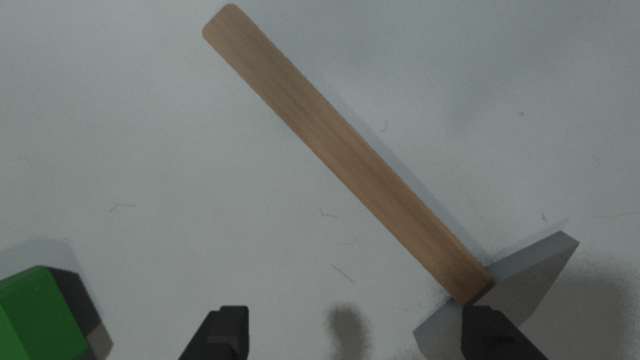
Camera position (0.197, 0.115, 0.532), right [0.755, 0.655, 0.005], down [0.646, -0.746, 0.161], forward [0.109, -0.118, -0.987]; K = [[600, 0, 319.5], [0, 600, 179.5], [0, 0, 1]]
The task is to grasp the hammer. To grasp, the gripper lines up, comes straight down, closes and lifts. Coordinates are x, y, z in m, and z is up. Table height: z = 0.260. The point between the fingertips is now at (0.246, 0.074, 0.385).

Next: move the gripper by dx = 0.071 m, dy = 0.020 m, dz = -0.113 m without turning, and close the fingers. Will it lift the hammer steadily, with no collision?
Yes.
